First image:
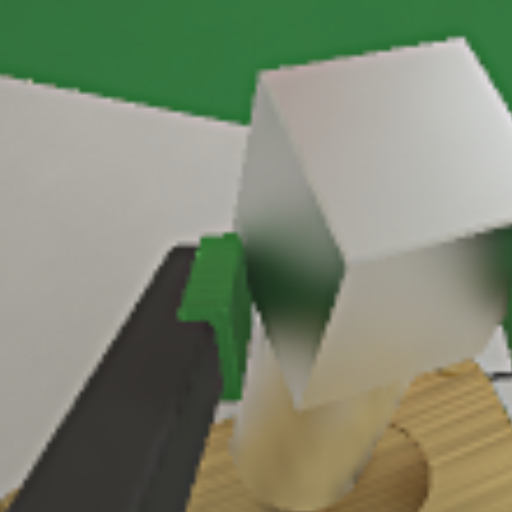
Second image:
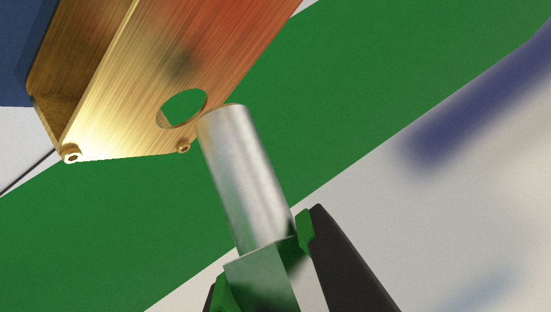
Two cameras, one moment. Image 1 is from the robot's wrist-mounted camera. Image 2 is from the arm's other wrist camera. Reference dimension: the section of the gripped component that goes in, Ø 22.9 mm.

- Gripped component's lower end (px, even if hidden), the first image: [296, 453]
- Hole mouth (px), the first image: [366, 477]
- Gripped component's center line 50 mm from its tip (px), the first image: [348, 313]
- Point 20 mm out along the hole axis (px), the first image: [359, 437]
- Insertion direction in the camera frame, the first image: [0.05, 0.69, 0.72]
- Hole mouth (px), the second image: [182, 109]
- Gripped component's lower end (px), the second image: [220, 115]
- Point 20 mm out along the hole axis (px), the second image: [208, 146]
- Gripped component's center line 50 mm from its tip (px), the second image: [266, 237]
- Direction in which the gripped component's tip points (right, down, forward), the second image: [-0.36, -0.90, 0.25]
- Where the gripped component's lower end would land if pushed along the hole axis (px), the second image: [203, 91]
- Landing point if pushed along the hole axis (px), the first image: [304, 479]
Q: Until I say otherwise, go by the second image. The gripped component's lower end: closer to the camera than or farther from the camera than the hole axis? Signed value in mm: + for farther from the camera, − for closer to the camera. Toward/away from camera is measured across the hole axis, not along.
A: -2.6
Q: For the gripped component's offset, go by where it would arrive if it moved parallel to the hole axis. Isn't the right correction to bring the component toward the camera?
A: No
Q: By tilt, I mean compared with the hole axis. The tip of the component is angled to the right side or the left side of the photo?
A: It is angled to the right side.
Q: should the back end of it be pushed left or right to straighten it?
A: right
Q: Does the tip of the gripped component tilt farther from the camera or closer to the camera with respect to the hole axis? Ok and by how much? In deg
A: Closer, 4°
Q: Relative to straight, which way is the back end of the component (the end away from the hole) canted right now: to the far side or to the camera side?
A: Far side
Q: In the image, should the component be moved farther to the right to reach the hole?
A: No
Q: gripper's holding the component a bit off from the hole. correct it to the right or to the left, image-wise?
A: to the left
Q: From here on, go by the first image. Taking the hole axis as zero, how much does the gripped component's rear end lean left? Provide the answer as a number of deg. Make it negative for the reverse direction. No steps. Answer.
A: -14
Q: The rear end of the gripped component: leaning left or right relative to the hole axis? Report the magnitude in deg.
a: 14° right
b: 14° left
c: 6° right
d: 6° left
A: a
